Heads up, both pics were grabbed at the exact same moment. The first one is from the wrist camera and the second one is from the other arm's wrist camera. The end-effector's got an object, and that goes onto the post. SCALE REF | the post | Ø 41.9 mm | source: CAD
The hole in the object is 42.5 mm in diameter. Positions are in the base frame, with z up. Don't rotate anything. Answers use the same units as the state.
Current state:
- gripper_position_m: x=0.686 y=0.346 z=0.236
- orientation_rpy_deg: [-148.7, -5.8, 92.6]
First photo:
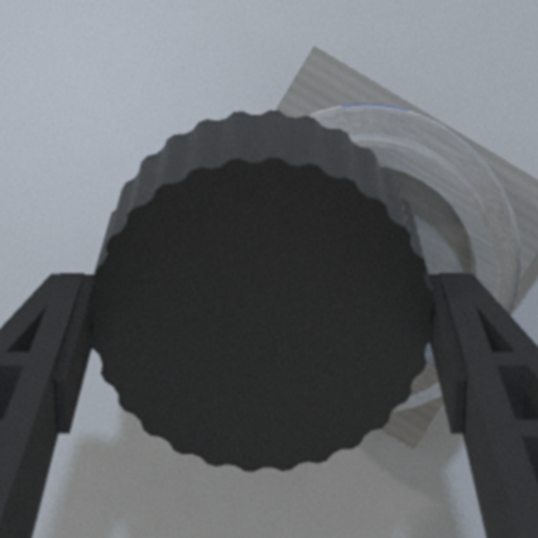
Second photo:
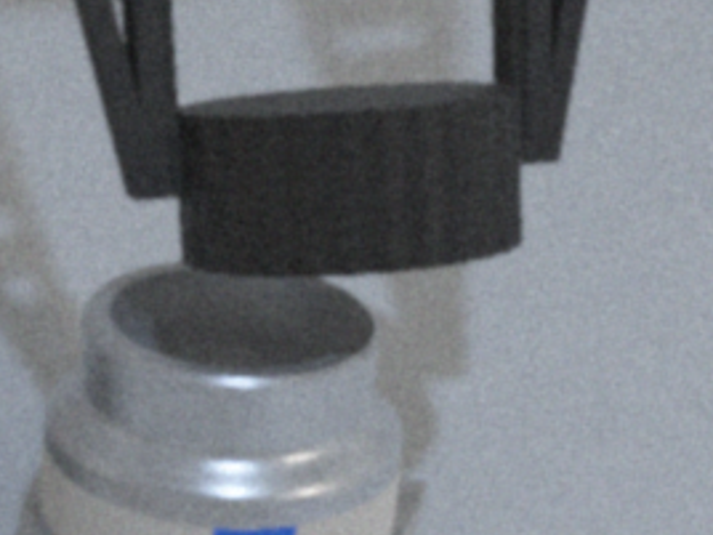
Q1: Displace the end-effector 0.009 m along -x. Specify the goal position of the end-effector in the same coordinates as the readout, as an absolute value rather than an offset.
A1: x=0.677 y=0.346 z=0.236
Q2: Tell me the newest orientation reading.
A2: [-148.7, -5.8, 92.6]
